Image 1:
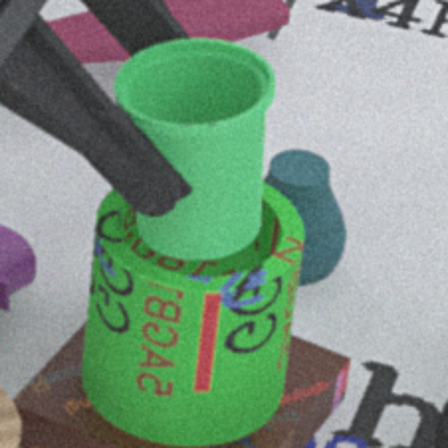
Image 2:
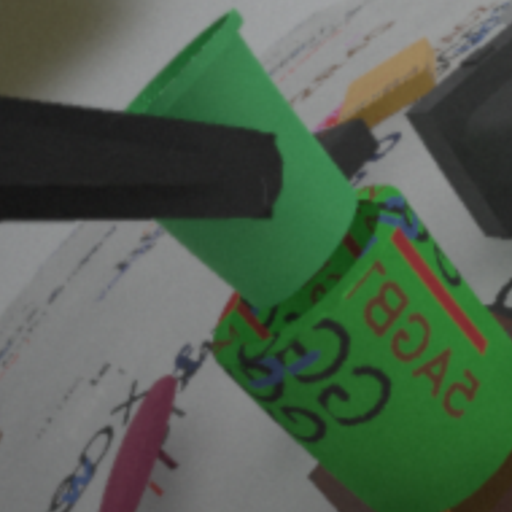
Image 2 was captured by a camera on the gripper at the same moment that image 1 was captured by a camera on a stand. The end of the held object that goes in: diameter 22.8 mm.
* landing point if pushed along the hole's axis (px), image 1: (197, 240)
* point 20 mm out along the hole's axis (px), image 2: (222, 163)
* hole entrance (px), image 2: (300, 267)

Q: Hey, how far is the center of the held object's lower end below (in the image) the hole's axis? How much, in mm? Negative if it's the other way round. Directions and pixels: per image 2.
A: -2

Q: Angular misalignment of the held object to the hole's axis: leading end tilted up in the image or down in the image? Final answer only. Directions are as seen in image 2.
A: up

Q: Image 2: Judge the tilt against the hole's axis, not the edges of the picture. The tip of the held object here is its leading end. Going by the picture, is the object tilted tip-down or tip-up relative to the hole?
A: tip-up

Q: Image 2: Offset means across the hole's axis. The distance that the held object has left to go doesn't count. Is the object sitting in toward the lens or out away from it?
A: in

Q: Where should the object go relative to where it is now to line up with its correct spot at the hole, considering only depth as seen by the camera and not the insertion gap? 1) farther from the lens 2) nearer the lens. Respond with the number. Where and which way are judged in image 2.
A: 1
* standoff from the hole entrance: 4 mm

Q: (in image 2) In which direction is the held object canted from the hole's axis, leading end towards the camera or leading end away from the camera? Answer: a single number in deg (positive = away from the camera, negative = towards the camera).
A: 2
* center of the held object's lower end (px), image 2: (301, 245)
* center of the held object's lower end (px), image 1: (199, 223)
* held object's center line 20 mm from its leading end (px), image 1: (196, 135)
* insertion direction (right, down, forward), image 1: [-0.02, 0.75, 0.66]
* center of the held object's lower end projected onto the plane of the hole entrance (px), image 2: (316, 264)
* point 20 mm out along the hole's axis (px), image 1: (209, 140)
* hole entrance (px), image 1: (199, 225)

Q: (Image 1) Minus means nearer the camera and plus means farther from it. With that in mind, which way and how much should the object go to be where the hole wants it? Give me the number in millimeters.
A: +4 mm

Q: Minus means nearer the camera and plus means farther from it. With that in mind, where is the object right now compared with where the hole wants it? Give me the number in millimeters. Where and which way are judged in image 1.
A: -4 mm
